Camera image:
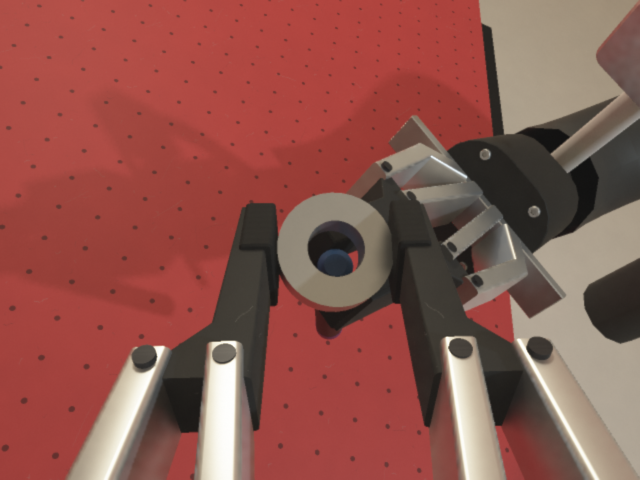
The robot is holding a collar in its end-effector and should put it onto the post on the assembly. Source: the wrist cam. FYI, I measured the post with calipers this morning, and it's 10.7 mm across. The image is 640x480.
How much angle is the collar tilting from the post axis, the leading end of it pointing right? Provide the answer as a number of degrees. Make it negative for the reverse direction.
-6
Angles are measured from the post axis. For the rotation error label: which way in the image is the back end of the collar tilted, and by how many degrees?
Right, 6°
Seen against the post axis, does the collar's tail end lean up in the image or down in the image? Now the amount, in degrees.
Down, 2 degrees
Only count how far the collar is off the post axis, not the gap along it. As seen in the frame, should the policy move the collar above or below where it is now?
Below
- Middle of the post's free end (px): [335, 264]
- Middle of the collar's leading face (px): [331, 257]
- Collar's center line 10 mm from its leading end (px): [336, 248]
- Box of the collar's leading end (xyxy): [276, 205, 385, 311]
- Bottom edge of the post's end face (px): [335, 275]
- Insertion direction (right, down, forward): [0.00, 0.27, 0.96]
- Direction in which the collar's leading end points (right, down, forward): [-0.11, 0.24, 0.96]
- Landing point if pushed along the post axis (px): [331, 262]
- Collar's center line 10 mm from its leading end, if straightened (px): [332, 247]
